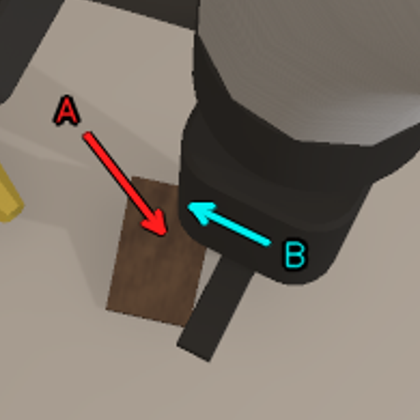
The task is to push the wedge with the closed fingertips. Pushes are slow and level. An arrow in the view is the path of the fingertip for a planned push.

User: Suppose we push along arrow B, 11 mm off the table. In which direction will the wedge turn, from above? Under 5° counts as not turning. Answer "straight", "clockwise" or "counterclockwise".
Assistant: counterclockwise
